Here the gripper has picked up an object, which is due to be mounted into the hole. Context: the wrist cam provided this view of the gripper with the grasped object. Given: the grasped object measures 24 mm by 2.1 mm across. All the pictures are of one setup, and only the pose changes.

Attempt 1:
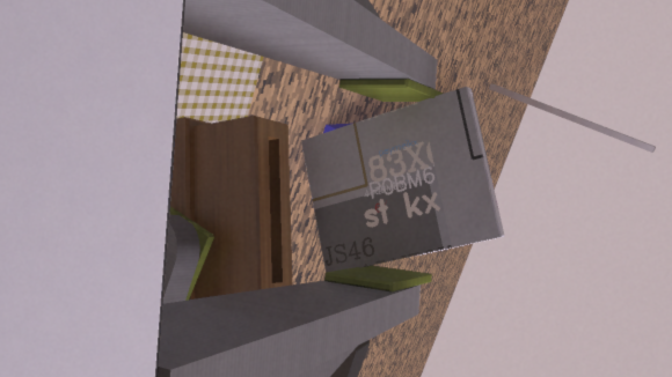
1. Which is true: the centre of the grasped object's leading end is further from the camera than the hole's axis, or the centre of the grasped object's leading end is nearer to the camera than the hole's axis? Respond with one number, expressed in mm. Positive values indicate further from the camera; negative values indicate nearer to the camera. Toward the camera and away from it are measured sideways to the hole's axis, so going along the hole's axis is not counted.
6.0

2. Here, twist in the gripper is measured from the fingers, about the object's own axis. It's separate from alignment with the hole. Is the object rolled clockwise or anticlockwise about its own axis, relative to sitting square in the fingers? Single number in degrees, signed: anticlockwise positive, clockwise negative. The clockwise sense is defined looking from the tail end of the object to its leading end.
0

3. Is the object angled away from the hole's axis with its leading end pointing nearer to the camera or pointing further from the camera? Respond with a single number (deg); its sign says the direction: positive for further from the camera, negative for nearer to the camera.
-1

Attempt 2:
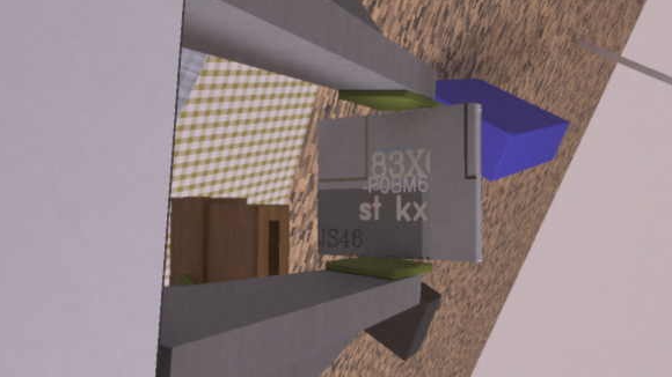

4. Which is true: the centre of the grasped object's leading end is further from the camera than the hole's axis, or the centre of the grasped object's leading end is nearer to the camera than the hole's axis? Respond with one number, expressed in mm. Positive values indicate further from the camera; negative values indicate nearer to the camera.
-1.9

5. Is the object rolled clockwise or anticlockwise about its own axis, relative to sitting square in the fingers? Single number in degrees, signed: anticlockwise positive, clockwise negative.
0

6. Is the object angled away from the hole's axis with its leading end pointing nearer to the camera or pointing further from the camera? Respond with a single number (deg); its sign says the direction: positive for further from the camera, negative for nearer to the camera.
1
